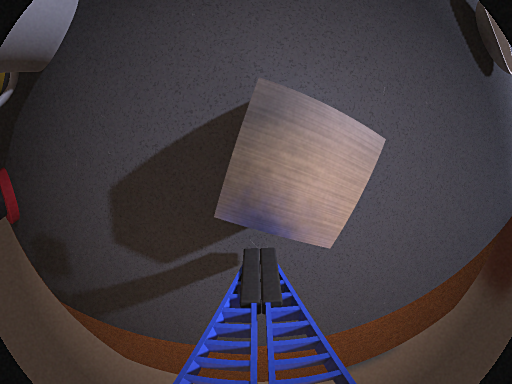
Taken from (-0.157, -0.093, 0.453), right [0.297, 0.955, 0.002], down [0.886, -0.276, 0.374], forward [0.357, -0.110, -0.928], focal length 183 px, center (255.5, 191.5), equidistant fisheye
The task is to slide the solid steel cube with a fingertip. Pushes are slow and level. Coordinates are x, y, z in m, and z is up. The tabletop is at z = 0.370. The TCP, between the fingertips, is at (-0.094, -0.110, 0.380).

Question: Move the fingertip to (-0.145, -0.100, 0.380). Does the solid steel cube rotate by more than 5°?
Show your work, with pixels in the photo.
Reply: The push goes from (259, 255) to (247, 154).
In the photo, it goes mostly up.
The center of mass is at (291, 160). Projected to the push's height, it's at (286, 155).
The push's line passes left of the center of mass.
Pushing up, left of the center of mass, turns it clockwise.
Answer: Yes
